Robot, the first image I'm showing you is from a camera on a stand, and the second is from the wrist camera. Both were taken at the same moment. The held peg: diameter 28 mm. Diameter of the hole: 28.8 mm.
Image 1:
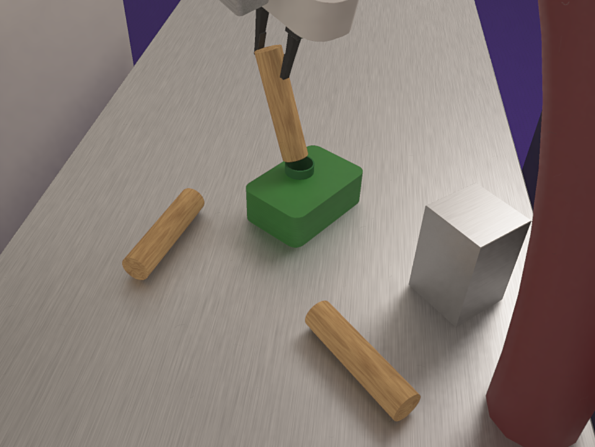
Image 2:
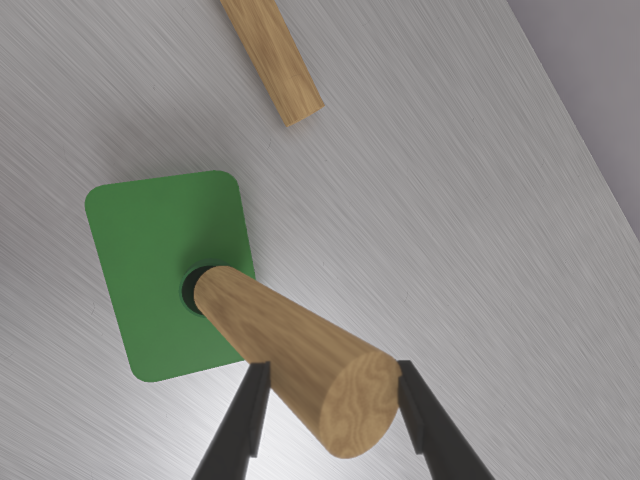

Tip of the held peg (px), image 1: [295, 156]
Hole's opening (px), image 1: [299, 162]
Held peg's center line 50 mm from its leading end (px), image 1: [283, 111]
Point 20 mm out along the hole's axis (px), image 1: [300, 147]
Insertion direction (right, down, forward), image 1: [-0.02, 0.75, 0.66]
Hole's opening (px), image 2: [209, 291]
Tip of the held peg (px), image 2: [220, 291]
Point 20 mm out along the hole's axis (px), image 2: [206, 304]
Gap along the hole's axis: 5.2 mm
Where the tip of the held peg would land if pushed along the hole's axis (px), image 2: [221, 288]
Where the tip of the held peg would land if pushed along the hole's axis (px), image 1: [295, 160]
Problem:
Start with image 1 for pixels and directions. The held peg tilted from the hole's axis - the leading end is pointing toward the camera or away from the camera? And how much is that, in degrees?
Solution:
Toward, 15°
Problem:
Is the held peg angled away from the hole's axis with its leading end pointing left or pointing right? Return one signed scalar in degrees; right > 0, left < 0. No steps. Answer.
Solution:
15
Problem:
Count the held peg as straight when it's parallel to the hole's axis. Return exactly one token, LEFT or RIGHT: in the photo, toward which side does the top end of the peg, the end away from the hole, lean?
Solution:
LEFT
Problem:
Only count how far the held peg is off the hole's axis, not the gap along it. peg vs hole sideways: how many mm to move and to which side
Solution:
5.0 mm, right
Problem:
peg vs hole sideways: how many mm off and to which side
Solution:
5.0 mm, left
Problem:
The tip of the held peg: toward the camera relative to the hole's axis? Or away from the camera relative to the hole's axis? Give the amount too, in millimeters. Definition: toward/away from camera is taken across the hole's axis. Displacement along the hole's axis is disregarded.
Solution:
Away, 4.0 mm
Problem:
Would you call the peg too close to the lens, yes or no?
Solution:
No
